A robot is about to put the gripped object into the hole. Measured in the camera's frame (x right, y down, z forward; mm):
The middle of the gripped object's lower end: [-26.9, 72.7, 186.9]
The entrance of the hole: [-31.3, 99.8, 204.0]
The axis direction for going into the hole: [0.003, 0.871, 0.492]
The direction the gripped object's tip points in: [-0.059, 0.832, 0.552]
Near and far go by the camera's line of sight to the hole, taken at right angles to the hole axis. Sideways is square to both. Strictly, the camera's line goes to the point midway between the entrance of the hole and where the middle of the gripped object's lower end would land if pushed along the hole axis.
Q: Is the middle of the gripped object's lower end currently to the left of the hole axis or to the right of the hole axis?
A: Right
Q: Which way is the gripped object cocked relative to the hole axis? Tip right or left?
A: Left
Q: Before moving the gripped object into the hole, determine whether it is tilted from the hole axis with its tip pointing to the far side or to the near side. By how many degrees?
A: 5 degrees to the far side
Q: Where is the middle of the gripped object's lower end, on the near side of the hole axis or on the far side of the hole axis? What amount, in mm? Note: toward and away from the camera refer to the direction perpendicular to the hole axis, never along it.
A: 2 mm to the near side
